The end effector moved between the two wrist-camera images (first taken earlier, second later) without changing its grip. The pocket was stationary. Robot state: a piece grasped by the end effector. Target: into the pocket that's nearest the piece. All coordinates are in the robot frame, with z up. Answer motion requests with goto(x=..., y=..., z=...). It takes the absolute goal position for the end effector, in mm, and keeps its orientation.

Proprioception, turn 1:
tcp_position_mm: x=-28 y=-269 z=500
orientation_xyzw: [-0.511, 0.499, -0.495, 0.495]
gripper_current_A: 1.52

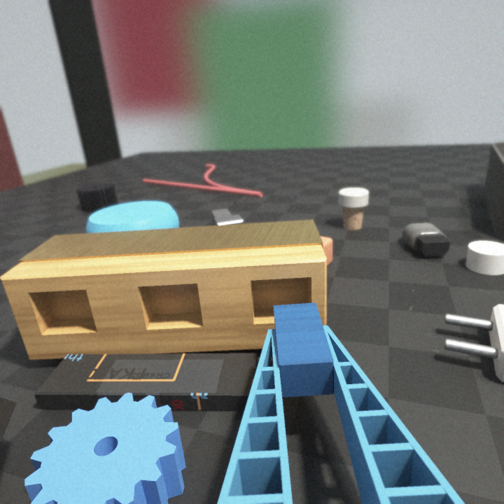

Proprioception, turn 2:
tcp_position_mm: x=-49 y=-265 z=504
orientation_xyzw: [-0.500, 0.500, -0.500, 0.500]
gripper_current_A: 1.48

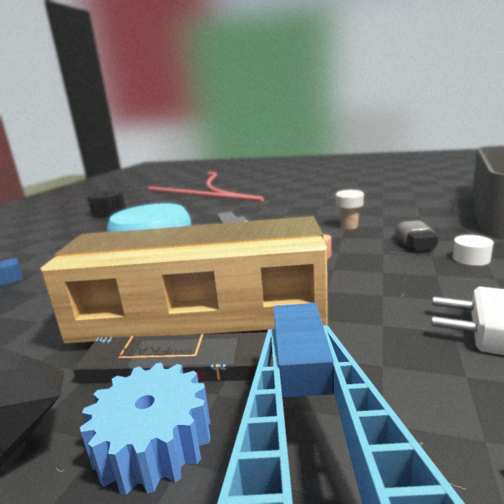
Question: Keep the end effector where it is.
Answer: goto(x=-49, y=-265, z=504)
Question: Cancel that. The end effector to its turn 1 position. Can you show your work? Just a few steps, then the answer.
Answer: Now at x=-49 y=-265 z=504
Move by x=21 y=-4 z=-4
x: -49 + 21 = -28
y: -265 - 4 = -269
z: 504 - 4 = 500
So: goto(x=-28, y=-269, z=500)
